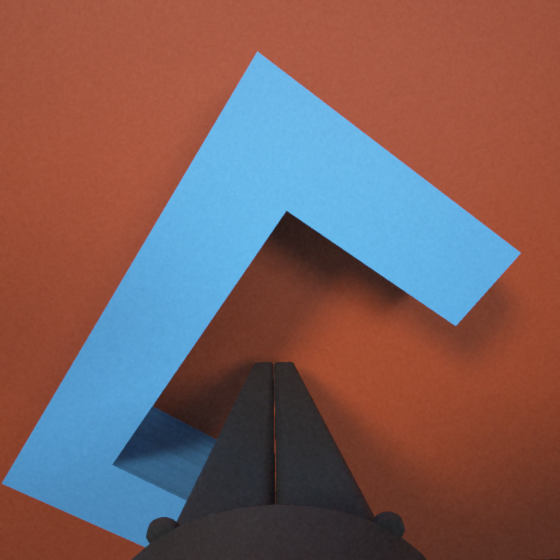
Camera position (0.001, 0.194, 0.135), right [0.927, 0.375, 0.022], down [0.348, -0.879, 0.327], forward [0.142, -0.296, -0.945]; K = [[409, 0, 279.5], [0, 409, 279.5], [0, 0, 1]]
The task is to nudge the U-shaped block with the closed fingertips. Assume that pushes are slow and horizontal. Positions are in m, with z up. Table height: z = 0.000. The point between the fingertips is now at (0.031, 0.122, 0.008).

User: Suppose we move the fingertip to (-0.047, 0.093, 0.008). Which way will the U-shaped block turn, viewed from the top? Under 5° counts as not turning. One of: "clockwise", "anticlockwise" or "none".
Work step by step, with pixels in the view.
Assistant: The push goes from (273, 371) to (37, 367).
In the view, it goes mostly left.
The center of mass is at (214, 334). Projected to the push's height, it's at (217, 324).
The push's line passes below the center of mass.
Pushing left, below the center of mass, turns it clockwise.
Answer: clockwise
